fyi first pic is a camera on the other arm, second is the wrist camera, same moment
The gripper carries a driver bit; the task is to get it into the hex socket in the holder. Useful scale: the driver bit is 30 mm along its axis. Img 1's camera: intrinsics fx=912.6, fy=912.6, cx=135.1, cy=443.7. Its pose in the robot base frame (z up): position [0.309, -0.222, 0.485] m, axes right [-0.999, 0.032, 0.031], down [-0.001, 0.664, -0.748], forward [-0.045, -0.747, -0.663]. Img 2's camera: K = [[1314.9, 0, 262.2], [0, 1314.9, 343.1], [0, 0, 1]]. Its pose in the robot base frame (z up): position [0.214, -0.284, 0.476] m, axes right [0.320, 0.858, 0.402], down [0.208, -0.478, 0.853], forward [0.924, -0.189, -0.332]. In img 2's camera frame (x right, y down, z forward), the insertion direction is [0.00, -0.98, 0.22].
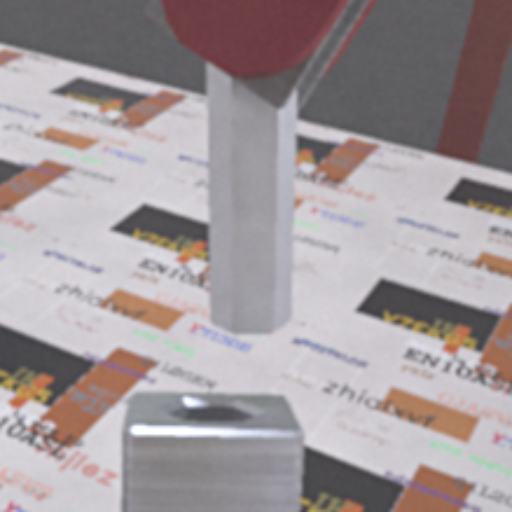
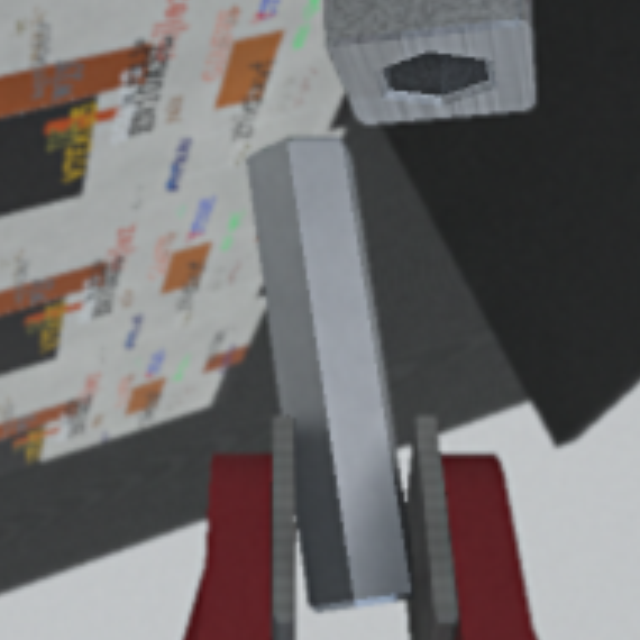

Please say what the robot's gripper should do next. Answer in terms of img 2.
Tilt the driver bit's tail end 7.6° left, pivoting on its tip. Shift the driver bit 9.5 mm right and 2.4 mm farther from the camera. Then guide it straight in.
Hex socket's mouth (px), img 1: [210, 409]
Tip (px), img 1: [250, 325]
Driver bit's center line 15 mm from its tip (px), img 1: [251, 157]
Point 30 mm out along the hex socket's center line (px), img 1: [225, 28]
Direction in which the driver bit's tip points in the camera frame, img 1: [0.04, 0.92, 0.40]
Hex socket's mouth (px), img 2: [435, 80]
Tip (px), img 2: [298, 151]
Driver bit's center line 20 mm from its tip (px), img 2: [341, 444]
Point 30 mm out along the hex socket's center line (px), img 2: [448, 512]
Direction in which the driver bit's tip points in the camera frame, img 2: [-0.13, -0.97, 0.20]
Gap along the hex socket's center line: 5.9 mm
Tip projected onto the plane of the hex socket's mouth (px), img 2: [298, 70]
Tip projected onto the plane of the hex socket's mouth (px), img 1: [247, 387]
